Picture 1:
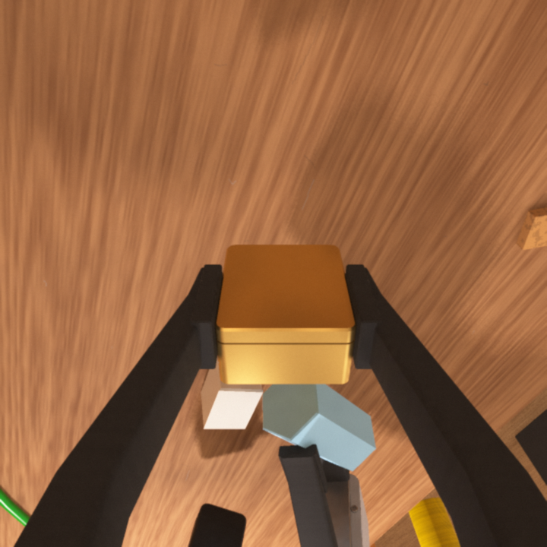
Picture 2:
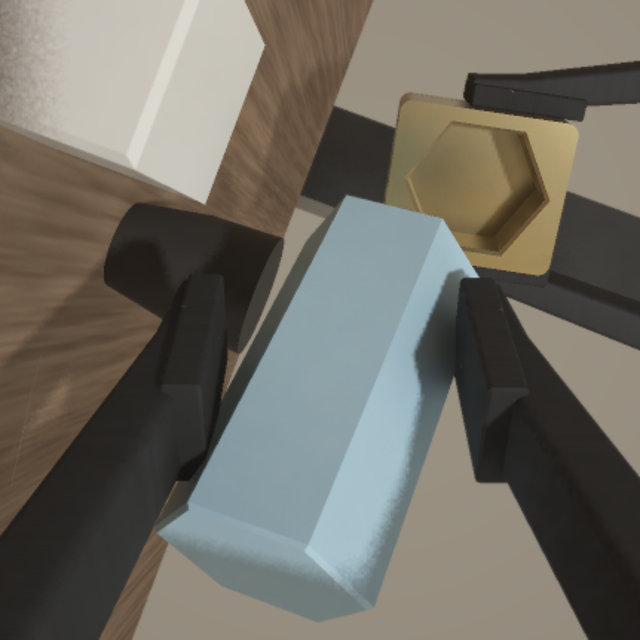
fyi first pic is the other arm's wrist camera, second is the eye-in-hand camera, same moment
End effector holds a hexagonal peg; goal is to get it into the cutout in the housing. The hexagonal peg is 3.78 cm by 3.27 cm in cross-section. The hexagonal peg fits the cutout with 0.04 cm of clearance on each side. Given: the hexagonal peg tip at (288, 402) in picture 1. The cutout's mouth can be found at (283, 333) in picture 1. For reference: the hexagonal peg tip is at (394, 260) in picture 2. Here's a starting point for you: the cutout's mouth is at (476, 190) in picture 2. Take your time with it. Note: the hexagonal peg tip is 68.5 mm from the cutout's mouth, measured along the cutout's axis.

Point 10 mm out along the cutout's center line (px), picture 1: (283, 352)
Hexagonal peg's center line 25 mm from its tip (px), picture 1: (313, 417)
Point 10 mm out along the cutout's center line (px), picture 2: (480, 197)
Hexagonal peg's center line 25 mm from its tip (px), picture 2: (351, 358)
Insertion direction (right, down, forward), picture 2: [0.05, -0.29, 0.96]
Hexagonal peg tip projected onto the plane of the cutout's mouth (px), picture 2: (394, 191)
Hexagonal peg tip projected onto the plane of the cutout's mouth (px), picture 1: (291, 295)
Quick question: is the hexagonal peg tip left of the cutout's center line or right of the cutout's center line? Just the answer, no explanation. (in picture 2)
Left
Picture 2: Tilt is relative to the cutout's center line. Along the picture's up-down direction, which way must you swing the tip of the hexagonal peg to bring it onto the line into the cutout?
Downward
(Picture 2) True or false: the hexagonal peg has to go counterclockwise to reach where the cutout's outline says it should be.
False.
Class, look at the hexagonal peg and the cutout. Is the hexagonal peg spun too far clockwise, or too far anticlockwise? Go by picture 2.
anticlockwise
